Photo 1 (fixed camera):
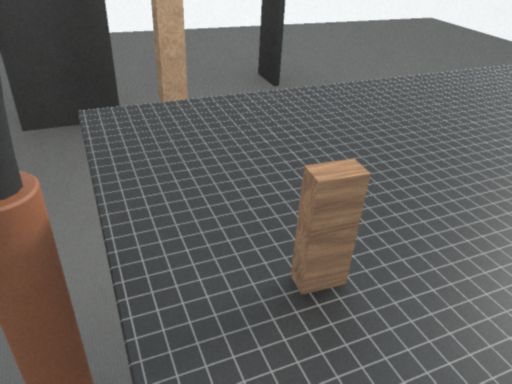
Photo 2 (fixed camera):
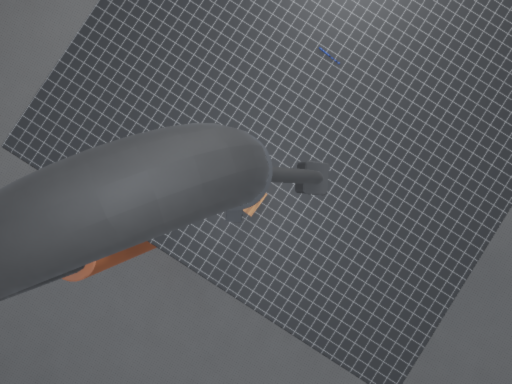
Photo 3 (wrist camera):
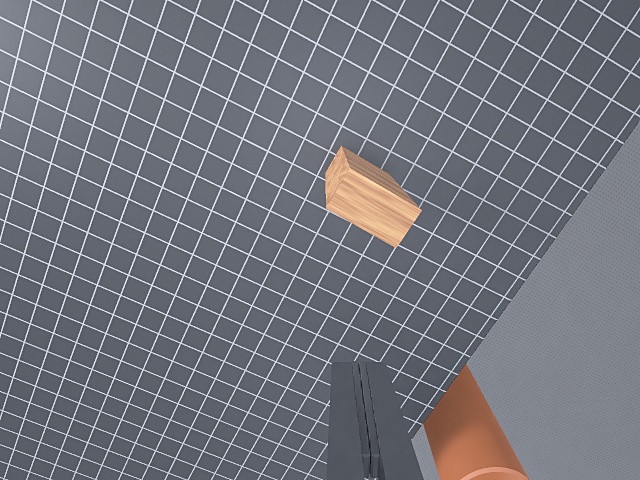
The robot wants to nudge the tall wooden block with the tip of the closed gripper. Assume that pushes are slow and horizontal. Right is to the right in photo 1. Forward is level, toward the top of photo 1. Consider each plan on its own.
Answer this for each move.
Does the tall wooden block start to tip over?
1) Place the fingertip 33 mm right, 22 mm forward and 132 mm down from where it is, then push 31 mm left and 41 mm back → Yes
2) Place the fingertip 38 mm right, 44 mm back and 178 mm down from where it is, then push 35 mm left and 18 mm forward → Yes
